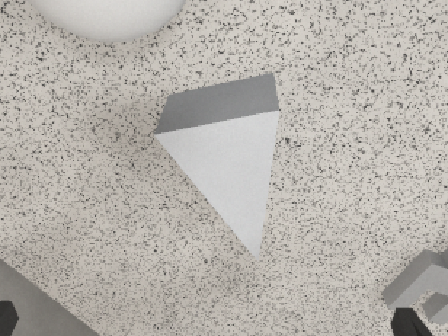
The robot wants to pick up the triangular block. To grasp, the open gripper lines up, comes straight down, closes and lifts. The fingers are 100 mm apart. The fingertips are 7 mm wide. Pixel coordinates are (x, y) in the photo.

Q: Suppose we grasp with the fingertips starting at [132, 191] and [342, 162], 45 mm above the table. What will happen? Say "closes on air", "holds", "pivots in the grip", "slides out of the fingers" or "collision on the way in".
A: closes on air
